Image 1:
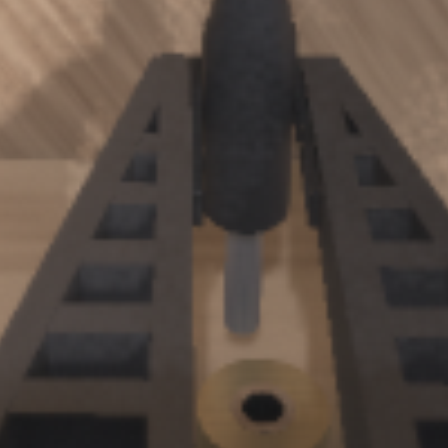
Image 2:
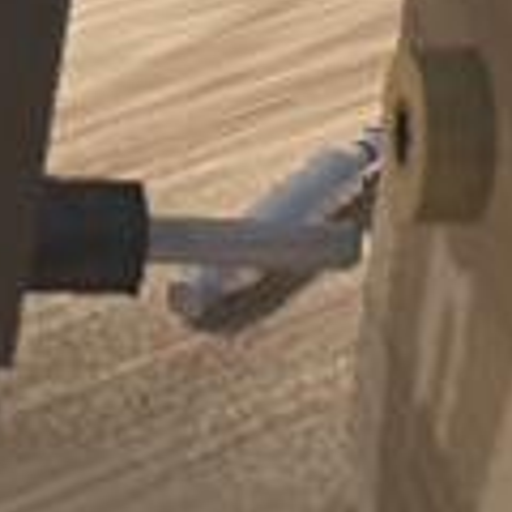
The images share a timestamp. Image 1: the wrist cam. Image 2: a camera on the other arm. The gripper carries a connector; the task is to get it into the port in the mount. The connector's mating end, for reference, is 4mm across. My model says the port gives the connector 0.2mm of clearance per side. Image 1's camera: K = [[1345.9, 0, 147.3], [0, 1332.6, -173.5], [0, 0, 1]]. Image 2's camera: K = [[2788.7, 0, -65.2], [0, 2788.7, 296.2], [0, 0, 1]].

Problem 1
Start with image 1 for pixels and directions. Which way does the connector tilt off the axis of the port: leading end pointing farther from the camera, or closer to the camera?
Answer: Farther
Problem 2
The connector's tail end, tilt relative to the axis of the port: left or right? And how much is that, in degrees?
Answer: 0 degrees
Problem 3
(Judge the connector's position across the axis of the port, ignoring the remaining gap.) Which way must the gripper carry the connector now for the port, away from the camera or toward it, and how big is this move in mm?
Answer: Toward the camera, 8.8 mm.
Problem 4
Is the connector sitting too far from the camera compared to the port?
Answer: Yes
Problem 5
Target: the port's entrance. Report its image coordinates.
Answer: (263, 408)
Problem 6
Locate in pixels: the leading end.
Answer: (241, 324)
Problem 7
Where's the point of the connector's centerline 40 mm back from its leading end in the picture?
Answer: (250, 32)
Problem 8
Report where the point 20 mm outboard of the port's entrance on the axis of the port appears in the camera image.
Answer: (268, 260)
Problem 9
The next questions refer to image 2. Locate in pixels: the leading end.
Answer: (357, 247)
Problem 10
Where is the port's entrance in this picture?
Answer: (401, 137)
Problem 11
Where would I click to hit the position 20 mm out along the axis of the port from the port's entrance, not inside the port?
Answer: (152, 140)
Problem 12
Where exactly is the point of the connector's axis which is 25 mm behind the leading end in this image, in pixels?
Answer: (50, 235)
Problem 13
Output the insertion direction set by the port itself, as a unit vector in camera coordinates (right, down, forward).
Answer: [1.00, -0.02, 0.09]
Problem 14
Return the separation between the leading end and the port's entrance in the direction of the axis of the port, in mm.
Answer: 3.0 mm
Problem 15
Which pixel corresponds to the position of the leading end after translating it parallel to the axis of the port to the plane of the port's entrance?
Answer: (394, 246)
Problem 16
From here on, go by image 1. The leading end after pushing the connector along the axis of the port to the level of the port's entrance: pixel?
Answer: (241, 344)
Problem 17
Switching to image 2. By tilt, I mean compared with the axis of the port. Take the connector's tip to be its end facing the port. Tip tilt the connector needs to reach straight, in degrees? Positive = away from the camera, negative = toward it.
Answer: -2°
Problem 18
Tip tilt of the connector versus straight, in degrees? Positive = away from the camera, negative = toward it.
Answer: +2°
